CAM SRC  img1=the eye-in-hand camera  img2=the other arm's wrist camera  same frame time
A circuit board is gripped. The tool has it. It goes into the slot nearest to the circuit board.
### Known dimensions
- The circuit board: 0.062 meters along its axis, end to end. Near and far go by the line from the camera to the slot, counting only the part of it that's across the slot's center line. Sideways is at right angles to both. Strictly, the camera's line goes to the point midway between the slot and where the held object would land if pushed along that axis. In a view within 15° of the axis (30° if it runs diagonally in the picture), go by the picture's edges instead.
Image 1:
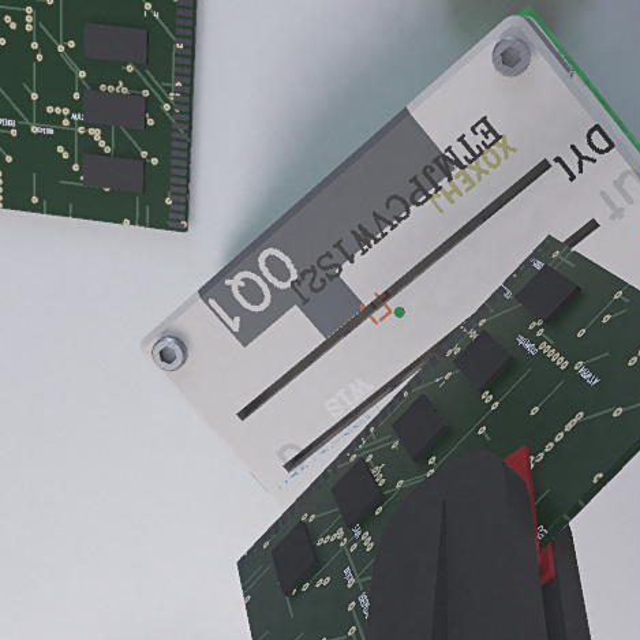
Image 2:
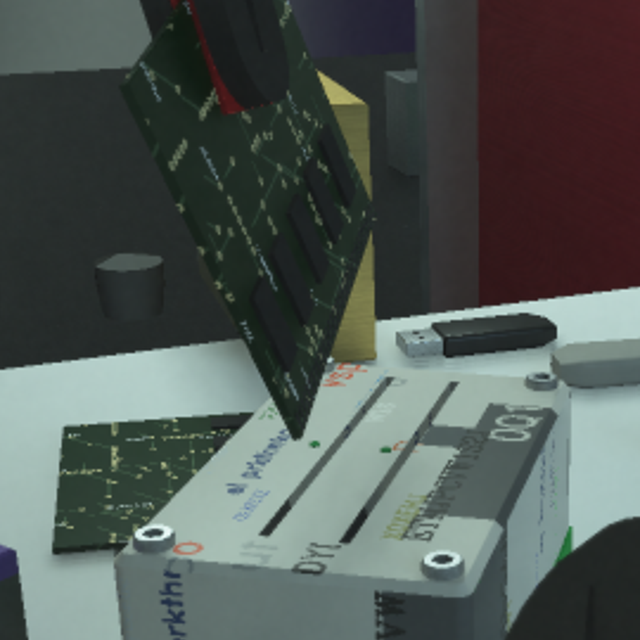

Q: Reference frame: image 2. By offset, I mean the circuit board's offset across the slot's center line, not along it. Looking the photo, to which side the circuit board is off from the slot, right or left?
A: Right
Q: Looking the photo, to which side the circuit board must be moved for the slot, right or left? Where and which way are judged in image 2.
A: Left
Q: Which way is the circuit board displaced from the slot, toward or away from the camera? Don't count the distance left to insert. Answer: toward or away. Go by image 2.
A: away
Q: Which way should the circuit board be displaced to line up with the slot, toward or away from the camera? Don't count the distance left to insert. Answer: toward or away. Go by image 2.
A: toward
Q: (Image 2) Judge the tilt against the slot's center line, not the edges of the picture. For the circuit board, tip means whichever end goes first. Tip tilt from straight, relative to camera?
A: 10° away from the camera.
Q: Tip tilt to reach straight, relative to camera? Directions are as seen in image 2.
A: 10° toward the camera.
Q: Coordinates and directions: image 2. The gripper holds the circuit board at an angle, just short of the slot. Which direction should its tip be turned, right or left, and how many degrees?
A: Left, 19 degrees
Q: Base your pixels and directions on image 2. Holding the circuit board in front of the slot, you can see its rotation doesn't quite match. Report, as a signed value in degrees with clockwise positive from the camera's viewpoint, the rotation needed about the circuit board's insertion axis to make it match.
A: +4 degrees
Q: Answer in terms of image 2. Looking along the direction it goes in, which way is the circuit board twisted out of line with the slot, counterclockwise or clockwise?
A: It's twisted 4° counterclockwise out of line.
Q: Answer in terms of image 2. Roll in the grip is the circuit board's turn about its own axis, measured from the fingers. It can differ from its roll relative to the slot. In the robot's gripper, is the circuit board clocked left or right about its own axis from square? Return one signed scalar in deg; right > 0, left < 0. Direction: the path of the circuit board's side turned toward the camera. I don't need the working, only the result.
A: 0
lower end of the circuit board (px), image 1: (393, 403)
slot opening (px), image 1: (433, 351)
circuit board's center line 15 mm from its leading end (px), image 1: (414, 435)
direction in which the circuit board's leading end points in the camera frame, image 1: [-0.25, -0.33, 0.91]
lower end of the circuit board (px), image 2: (339, 317)
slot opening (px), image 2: (334, 446)
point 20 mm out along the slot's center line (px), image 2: (330, 343)
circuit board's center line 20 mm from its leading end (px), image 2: (296, 220)
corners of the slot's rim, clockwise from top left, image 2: (384, 378), (393, 379), (271, 533), (260, 532)
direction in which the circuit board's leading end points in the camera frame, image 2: [0.28, 0.78, 0.56]
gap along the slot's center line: 23 mm
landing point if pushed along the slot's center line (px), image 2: (344, 438)
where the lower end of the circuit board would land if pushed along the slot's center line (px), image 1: (413, 364)
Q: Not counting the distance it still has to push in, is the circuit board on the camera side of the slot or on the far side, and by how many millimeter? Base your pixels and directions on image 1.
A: On the far side, 4 mm.
